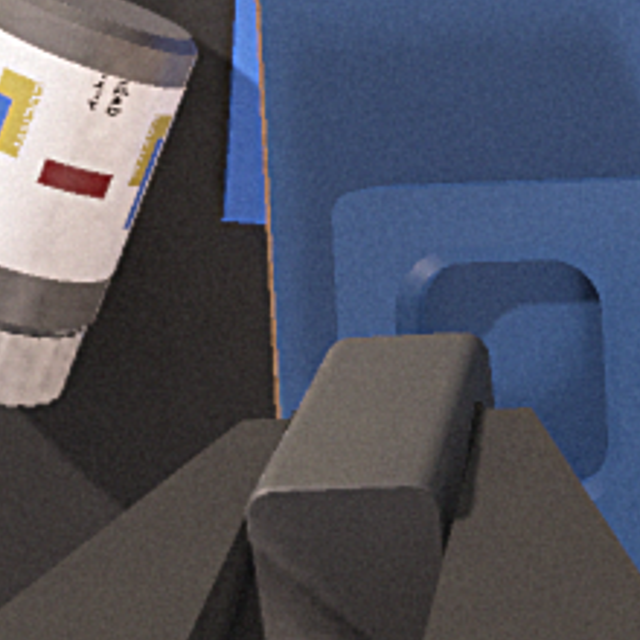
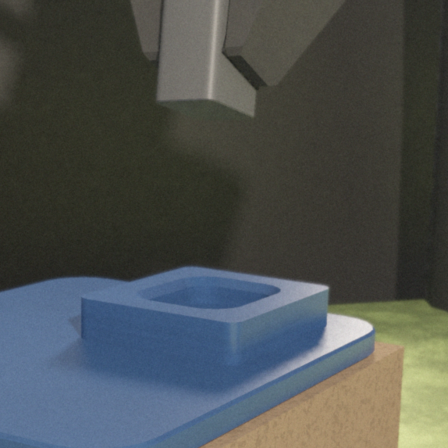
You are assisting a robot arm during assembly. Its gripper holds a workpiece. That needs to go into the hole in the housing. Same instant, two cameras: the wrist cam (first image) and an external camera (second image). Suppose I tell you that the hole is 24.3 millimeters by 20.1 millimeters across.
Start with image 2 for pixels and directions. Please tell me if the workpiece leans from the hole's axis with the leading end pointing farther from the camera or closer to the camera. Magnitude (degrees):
14.9° closer

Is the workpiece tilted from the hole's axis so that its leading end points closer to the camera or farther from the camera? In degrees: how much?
14.9° closer

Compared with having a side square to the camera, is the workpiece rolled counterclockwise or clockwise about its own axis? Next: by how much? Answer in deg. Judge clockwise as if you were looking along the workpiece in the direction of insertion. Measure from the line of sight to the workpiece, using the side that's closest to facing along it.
32.2° clockwise

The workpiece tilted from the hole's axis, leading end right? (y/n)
no

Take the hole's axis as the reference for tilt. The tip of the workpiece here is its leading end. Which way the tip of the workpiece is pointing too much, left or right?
It points too much to the left.

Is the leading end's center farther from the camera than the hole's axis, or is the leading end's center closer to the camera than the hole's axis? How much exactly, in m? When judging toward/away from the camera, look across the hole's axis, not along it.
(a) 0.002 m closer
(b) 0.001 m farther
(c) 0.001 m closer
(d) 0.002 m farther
c

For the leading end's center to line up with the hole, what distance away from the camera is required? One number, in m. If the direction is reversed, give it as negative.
0.001
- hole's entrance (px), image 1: [507, 379]
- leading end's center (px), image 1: [416, 433]
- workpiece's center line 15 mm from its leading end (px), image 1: [384, 520]
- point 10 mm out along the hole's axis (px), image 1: [484, 397]
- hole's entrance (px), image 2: [209, 291]
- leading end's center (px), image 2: [205, 110]
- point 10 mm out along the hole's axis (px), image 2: [211, 243]
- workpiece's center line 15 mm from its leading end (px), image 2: [211, 35]
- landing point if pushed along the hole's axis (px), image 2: [201, 292]
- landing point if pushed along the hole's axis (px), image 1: [514, 361]
